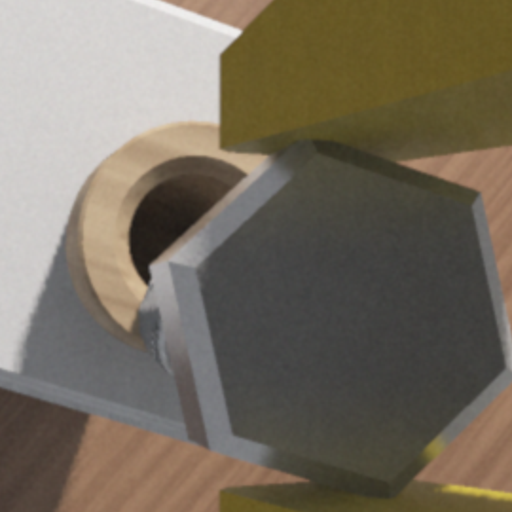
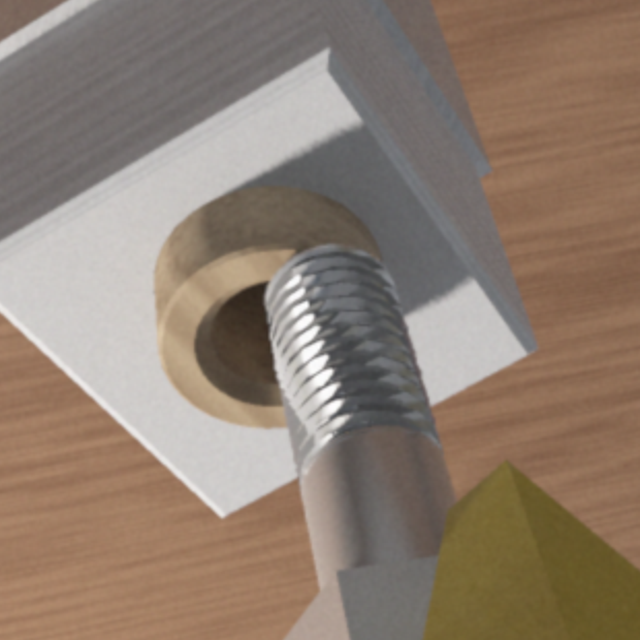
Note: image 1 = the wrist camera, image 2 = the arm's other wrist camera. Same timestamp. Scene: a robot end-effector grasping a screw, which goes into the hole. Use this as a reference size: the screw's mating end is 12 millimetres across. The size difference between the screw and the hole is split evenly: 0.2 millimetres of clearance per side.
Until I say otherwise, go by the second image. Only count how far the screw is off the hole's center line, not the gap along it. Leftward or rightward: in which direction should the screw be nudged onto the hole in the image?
Leftward

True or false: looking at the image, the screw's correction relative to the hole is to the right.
False

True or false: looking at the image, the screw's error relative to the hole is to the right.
True

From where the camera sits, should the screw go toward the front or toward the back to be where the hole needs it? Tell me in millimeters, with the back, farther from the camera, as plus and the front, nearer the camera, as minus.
+5.1 mm

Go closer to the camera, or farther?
Farther.

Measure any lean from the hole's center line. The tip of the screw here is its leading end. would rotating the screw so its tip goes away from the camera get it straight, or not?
yes

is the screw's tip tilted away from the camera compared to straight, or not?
no

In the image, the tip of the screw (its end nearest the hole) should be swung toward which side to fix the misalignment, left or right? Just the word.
right
